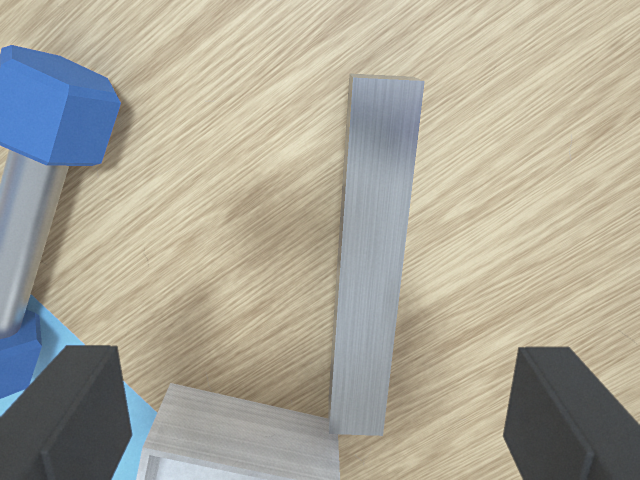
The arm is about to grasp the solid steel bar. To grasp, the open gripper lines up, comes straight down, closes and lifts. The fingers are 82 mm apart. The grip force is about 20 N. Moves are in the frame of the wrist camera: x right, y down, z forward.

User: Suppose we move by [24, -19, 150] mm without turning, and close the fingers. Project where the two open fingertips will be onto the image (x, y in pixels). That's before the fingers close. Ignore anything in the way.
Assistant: [285, 266] and [446, 267]

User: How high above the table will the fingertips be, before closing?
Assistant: 8 mm

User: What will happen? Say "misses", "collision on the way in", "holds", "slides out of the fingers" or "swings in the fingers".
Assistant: holds

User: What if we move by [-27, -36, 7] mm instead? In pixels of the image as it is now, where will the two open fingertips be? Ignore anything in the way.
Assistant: [19, 222] and [379, 223]

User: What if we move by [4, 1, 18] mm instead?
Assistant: [169, 372] and [497, 373]
